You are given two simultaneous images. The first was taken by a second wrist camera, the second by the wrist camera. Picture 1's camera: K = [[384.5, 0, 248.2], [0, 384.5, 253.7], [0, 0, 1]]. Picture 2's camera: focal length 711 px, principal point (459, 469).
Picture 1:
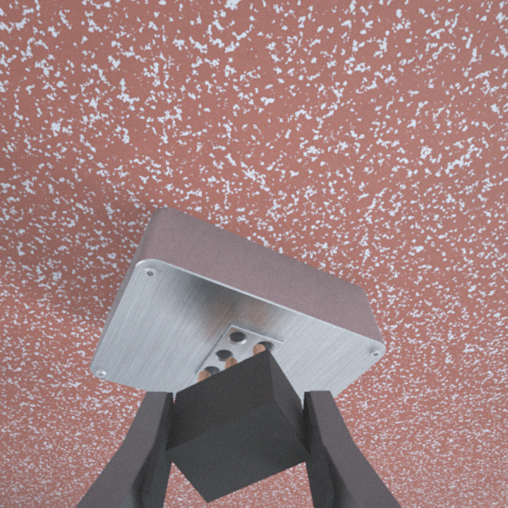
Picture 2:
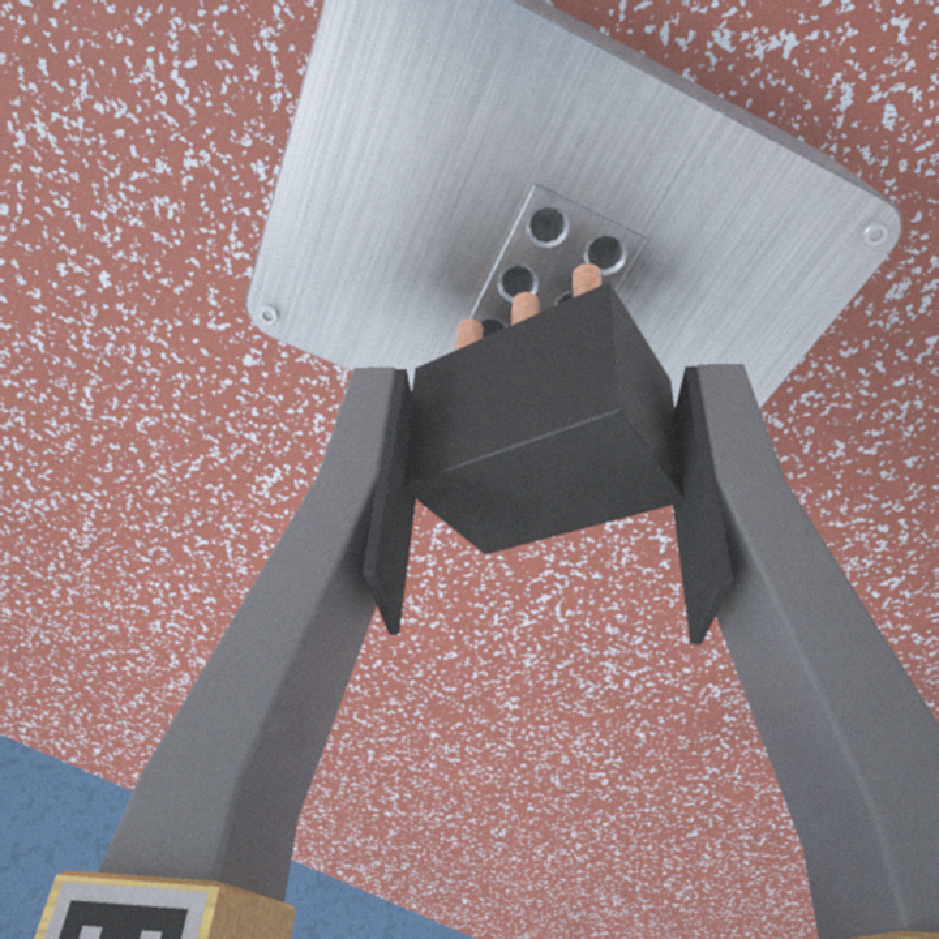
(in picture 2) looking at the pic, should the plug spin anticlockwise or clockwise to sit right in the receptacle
anticlockwise
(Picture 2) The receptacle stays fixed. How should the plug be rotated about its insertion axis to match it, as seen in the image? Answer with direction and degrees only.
counterclockwise 33 degrees
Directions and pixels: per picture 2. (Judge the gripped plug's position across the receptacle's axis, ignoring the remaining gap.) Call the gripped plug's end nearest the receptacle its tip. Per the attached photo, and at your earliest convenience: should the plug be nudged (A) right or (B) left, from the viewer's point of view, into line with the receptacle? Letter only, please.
A
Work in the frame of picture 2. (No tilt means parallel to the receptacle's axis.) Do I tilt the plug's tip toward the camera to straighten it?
No.
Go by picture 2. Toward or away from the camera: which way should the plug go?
Toward the camera
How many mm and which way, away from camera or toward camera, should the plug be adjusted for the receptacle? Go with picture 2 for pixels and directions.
2.0 mm toward the camera.
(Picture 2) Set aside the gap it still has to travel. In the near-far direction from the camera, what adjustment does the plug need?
Move it nearer the camera.
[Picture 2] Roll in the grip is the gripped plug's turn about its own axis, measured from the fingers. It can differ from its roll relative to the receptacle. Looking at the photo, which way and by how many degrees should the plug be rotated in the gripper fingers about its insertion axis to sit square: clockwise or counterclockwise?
clockwise, 30°
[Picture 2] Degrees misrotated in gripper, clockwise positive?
-30°
